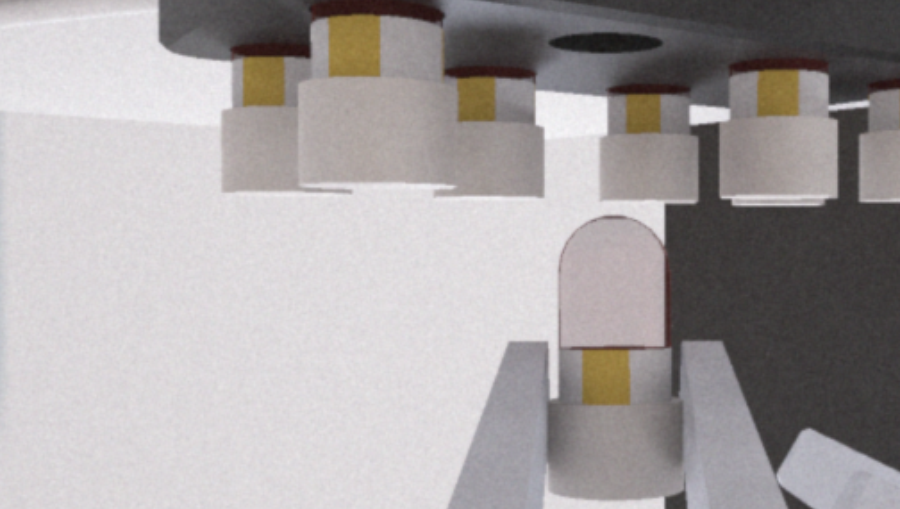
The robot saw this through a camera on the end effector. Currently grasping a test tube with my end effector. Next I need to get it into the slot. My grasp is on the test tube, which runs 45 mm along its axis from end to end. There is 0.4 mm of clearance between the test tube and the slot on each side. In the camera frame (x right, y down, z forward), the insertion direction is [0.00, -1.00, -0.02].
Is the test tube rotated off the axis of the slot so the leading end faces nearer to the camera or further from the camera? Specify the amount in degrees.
4.5° further

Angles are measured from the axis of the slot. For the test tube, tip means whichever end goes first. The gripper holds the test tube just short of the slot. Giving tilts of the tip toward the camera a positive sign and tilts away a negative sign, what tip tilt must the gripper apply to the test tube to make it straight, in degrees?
+4.5°

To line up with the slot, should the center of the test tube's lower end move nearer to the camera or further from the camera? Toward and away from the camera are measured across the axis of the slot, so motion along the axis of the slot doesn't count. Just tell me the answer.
Further

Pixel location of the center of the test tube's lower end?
(613,216)

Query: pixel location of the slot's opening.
(605,43)

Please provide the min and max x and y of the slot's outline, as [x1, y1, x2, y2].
[548, 32, 663, 53]

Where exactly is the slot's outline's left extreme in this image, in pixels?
(548,43)

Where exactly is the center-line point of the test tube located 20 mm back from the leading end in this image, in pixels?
(614,336)

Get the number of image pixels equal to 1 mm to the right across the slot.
5.9

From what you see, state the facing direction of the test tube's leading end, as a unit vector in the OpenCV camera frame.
[-0.01, -1.00, 0.06]

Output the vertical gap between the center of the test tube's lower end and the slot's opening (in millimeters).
29.1

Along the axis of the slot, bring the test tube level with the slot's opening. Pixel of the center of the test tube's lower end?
(613,40)

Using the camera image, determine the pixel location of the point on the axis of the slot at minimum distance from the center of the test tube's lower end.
(605,216)

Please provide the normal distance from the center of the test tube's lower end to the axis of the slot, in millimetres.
3.1
